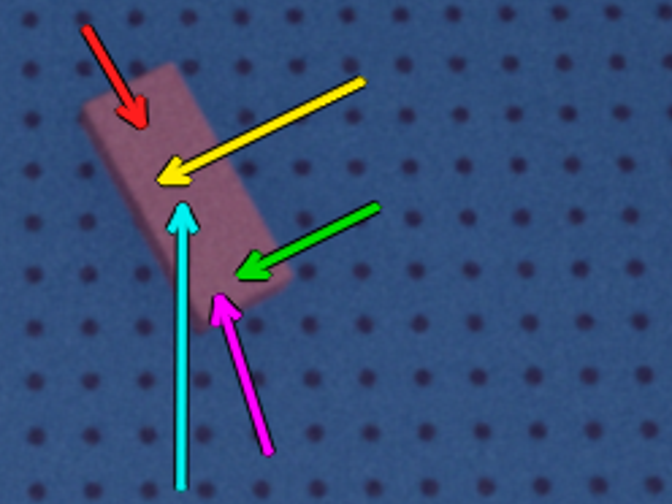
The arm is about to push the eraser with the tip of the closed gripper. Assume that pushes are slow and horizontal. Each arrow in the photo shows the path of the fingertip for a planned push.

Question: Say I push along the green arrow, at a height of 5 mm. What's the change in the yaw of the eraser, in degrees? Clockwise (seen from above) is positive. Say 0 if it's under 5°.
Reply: 17
